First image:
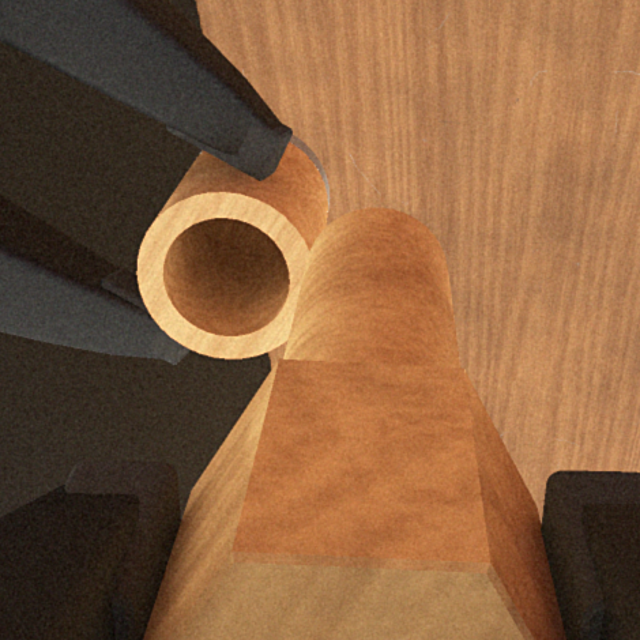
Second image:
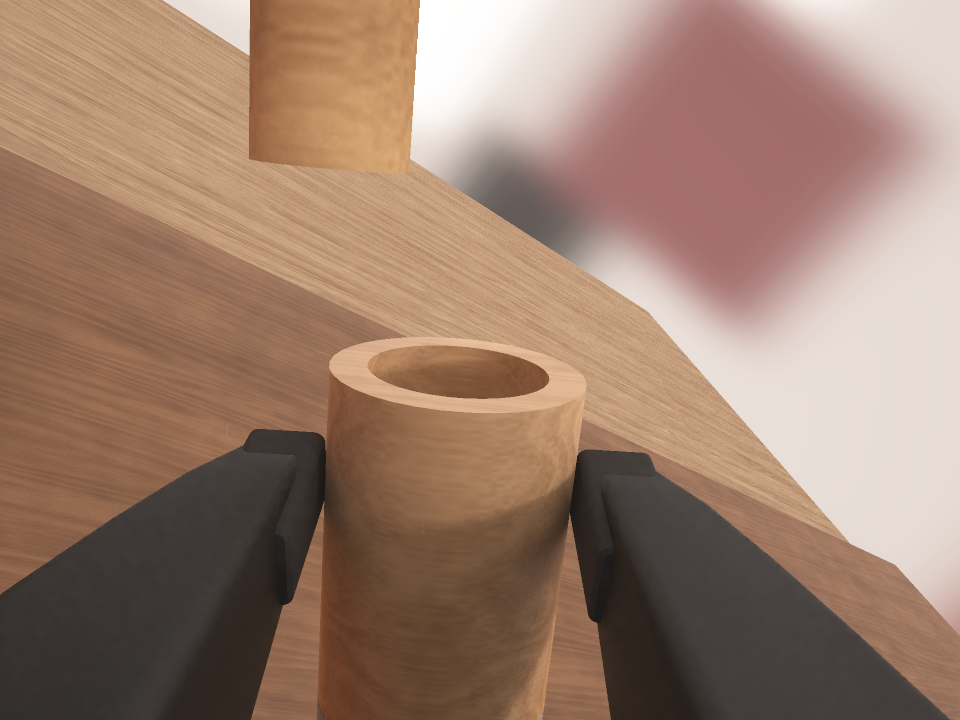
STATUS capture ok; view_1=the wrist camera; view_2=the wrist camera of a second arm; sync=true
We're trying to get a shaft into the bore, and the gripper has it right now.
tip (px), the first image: (376, 276)
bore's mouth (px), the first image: (226, 278)
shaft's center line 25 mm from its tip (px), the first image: (373, 342)
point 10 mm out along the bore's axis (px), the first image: (218, 299)
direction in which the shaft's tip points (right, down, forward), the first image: [-0.01, -0.44, 0.90]
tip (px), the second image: (330, 165)
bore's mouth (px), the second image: (458, 369)
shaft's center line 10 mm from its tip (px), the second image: (333, 91)
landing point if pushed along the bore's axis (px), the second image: (325, 320)
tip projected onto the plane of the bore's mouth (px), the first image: (377, 231)
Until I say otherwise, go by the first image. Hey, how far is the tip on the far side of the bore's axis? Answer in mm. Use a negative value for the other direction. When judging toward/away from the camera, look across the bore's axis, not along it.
-15.2
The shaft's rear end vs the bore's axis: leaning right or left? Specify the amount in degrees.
1° left
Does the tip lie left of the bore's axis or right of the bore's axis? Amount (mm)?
24.3 mm right
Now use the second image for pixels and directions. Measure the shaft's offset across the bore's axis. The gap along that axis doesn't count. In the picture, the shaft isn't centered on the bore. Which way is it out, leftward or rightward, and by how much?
Leftward, 18.4 mm
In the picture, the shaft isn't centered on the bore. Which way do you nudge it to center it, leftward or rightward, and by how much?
Rightward, 18.4 mm
